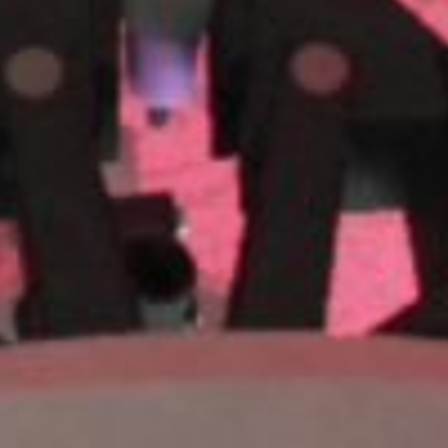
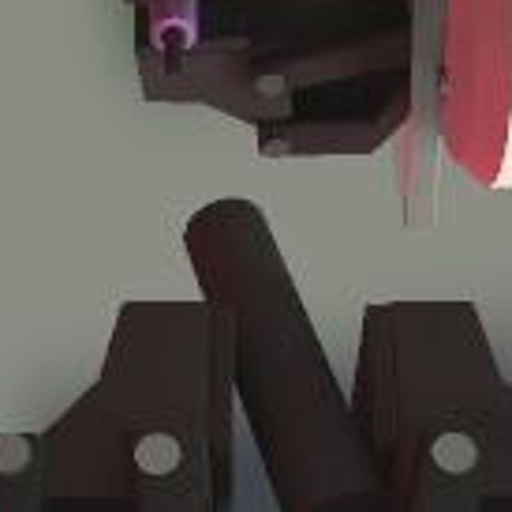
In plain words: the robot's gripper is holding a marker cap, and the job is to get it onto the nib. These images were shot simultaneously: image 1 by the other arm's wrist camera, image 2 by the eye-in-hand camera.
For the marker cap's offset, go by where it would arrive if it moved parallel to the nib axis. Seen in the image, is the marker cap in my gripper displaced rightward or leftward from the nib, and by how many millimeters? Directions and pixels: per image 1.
Rightward, 1 mm
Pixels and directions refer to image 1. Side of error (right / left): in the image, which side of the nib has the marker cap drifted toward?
Right
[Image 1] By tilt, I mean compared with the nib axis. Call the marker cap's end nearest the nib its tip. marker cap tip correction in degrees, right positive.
-9
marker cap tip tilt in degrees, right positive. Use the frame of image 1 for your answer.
9
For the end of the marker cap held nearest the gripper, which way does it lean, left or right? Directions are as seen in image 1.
left
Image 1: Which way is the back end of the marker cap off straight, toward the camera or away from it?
Toward the camera, by 13°.
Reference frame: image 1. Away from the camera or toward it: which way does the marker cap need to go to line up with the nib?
away
